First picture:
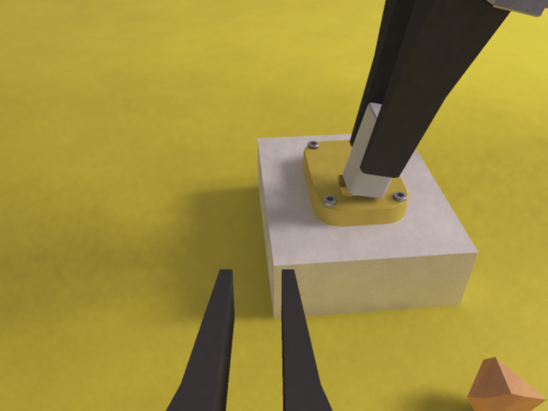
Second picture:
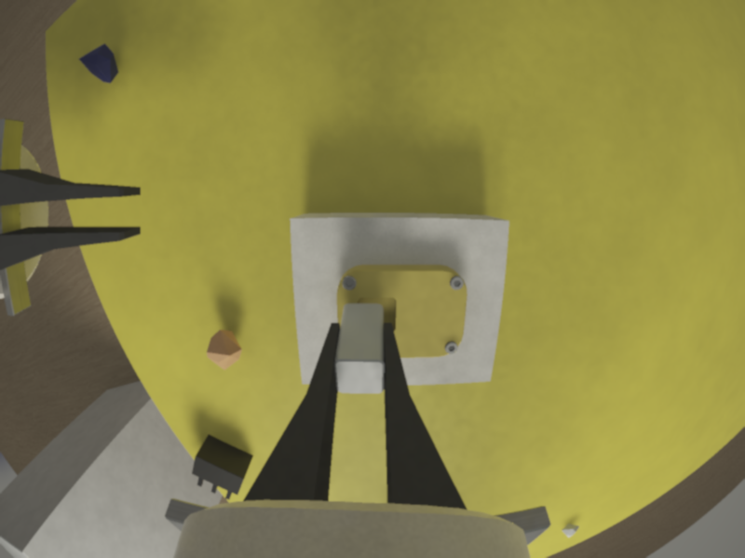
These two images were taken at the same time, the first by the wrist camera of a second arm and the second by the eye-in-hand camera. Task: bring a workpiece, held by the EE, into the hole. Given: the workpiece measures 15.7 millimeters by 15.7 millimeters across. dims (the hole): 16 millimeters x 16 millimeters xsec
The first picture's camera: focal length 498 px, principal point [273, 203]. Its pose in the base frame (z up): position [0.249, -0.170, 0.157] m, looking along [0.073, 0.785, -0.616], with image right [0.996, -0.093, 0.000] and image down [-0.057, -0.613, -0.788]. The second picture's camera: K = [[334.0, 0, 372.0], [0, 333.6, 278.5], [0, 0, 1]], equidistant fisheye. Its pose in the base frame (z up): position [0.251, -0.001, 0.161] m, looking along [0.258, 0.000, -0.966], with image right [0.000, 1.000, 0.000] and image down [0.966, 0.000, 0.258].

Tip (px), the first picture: [362, 186]
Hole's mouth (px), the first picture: [357, 184]
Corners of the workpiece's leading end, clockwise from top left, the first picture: [342, 173], [374, 178], [382, 198], [349, 194]
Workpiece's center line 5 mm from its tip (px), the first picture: [366, 176]
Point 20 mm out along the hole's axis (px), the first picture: [362, 144]
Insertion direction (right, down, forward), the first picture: [0.00, 0.79, 0.62]
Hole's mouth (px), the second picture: [377, 315]
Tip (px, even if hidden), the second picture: [363, 319]
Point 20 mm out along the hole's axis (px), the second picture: [377, 335]
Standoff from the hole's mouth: 3.1 mm
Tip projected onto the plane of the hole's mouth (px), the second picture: [363, 316]
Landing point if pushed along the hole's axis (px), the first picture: [361, 191]
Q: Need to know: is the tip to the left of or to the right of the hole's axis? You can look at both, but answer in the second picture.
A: Left
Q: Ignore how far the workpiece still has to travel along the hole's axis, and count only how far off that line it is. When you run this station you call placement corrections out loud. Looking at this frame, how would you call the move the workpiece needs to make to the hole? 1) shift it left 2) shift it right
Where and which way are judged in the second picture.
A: 2
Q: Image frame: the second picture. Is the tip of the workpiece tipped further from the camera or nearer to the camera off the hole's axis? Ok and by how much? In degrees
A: Nearer, 12.5 degrees
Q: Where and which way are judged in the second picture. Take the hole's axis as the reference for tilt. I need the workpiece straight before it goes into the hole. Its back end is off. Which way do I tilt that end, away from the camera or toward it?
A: Toward the camera.
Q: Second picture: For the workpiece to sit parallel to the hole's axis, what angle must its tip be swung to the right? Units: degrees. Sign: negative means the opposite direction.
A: -0.7
